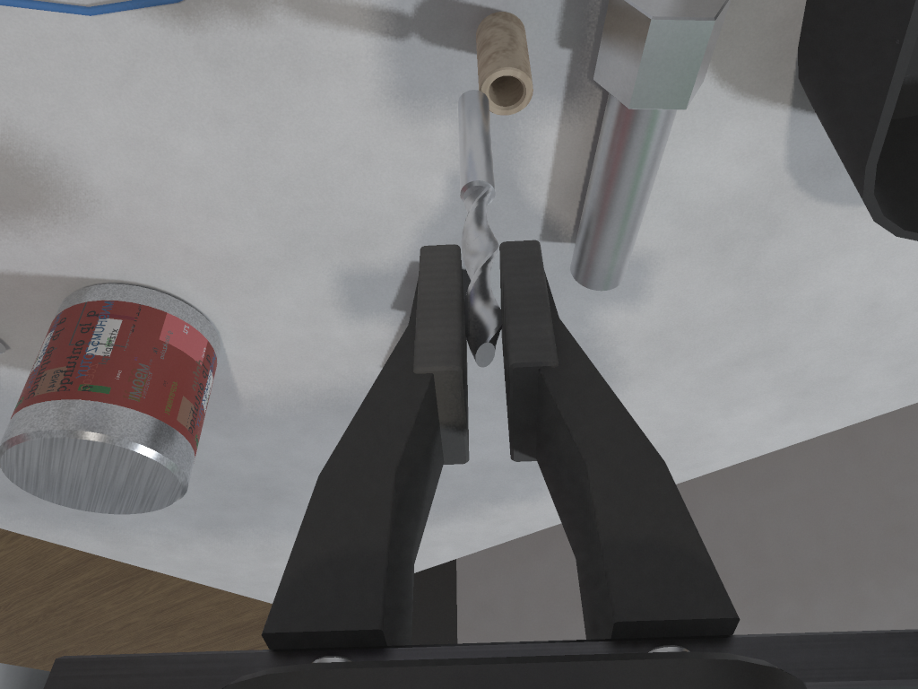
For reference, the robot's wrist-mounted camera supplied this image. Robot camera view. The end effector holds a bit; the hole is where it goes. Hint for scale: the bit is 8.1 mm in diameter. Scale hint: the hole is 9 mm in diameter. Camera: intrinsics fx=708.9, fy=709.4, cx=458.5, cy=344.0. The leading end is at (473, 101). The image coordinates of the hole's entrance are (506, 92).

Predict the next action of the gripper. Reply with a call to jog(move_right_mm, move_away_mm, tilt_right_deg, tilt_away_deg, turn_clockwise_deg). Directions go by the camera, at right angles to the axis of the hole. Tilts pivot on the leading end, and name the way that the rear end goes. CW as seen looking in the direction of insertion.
jog(8.6, -0.9, 0, 0, 0)
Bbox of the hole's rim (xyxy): [488, 77, 523, 108]
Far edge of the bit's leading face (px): (474, 112)
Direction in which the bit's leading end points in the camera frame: [-0.02, -0.79, 0.61]
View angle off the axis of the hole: 33 degrees
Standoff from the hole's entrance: 1 mm
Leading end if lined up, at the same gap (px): (506, 95)
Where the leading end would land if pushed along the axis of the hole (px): (473, 99)
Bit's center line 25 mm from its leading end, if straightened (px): (476, 163)
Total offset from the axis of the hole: 9 mm
